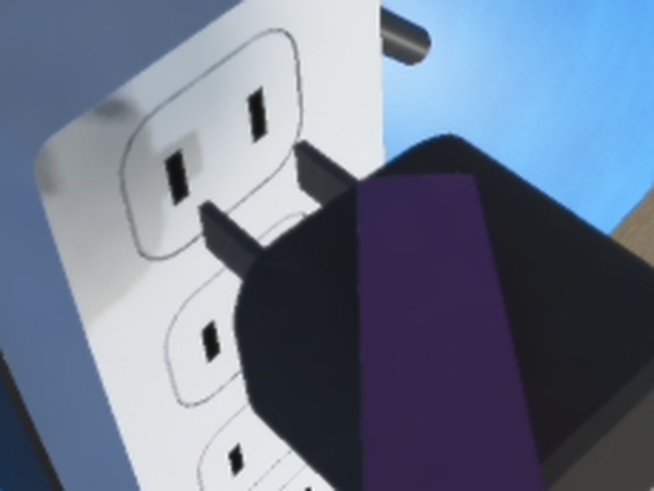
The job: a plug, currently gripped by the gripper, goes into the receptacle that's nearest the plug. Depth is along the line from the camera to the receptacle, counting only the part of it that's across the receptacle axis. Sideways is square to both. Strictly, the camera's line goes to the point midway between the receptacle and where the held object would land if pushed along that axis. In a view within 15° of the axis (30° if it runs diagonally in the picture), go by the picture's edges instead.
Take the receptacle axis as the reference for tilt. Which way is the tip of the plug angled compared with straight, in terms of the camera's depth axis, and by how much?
Away from the camera, 5°
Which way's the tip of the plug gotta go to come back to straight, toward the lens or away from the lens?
Toward
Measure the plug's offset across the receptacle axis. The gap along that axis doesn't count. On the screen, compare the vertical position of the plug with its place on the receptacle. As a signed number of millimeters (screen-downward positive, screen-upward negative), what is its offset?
+2.2 mm
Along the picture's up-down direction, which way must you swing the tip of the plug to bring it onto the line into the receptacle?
Downward
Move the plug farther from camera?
Yes
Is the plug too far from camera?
No
